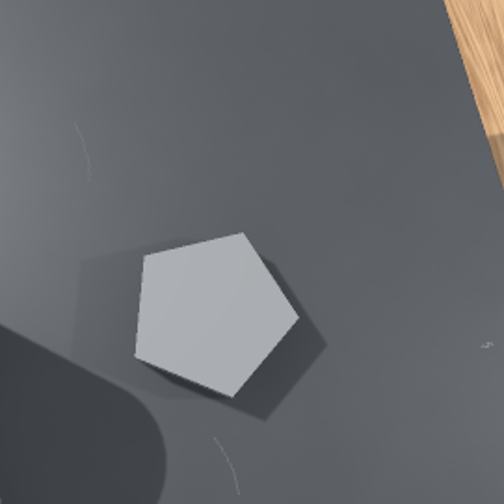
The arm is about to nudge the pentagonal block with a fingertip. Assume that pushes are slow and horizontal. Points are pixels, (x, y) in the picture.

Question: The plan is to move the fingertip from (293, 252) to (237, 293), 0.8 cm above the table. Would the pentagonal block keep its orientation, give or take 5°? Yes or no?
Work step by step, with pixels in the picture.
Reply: In the picture, it goes mostly left.
The center of mass is at (210, 314).
The push's line passes through the center of mass.
Pushing left, through the center of mass, slides it with almost no turn.
Answer: Yes
